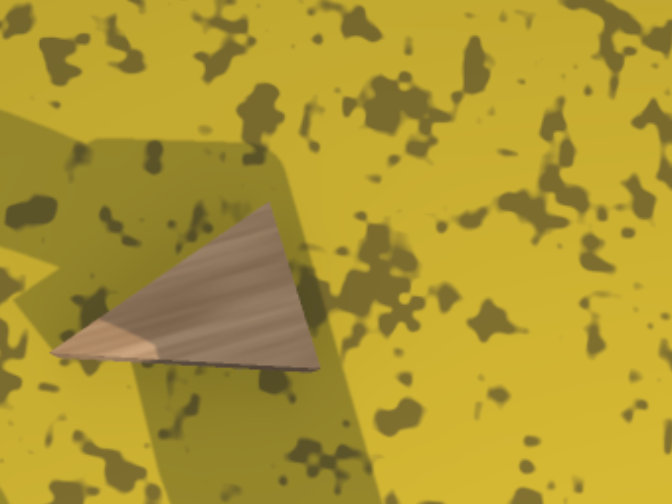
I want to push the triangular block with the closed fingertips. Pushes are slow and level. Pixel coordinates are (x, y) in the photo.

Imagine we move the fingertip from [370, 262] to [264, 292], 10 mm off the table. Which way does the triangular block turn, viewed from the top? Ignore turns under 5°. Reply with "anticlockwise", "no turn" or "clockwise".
no turn
